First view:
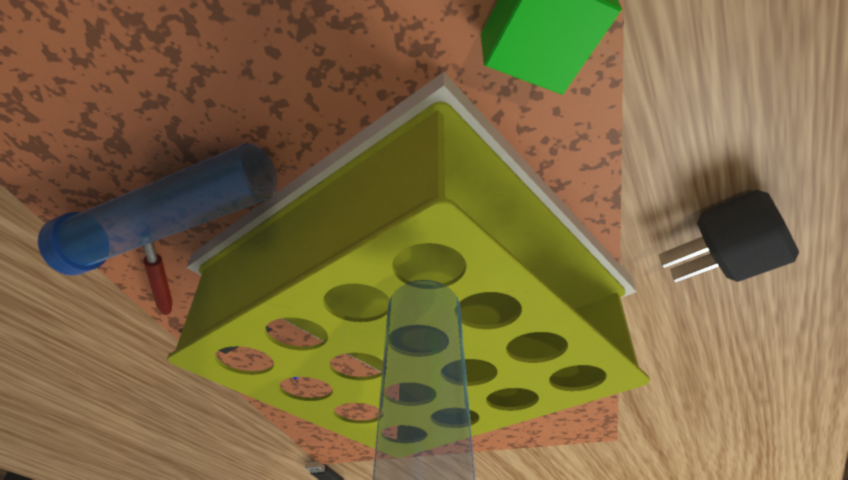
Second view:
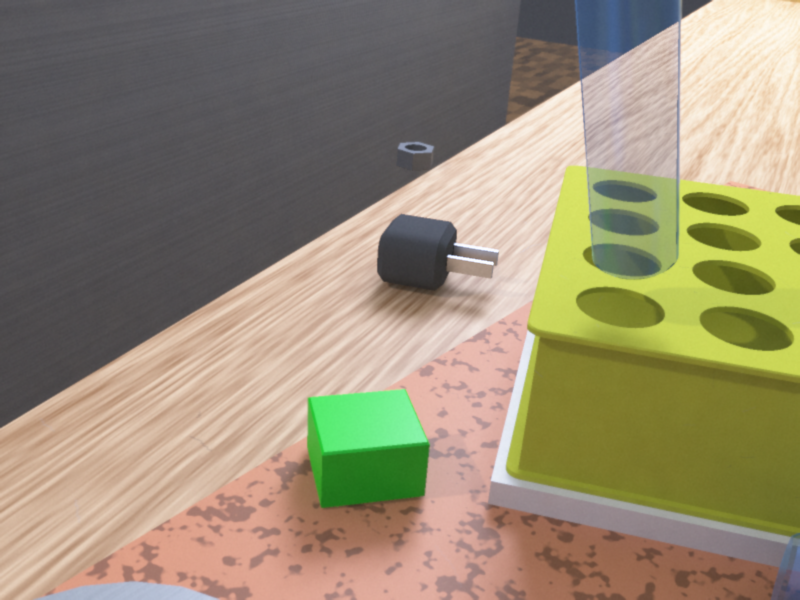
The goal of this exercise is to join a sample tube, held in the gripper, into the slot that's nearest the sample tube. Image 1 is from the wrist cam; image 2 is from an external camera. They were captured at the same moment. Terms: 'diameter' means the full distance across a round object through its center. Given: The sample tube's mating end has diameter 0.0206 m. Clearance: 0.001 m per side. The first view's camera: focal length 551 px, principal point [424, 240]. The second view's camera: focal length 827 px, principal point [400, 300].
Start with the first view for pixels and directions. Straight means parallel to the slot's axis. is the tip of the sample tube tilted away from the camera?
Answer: yes
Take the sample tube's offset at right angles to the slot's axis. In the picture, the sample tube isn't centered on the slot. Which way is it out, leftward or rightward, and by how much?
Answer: Leftward, 1 mm
